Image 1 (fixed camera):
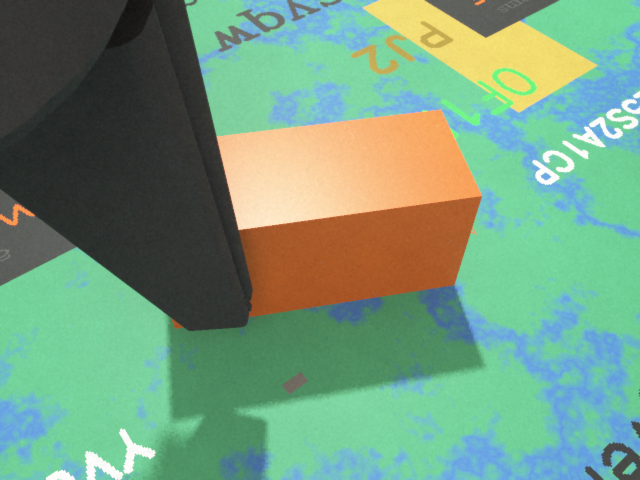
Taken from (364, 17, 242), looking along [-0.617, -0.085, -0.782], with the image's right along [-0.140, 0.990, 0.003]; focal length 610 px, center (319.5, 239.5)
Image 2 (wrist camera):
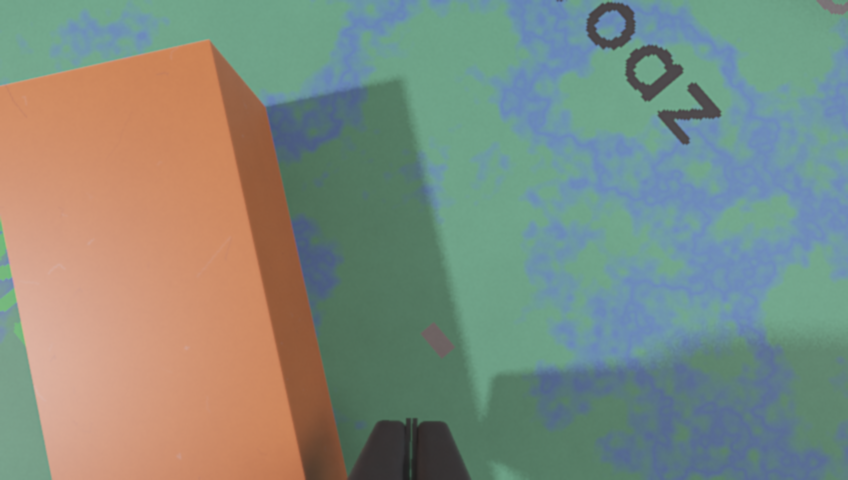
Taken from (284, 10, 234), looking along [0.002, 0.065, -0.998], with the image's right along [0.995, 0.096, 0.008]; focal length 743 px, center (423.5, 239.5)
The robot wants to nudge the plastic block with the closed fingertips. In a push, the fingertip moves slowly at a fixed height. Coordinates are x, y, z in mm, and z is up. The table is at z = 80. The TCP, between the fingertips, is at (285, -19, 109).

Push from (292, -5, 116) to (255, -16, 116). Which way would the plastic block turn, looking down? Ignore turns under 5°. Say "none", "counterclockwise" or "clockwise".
clockwise
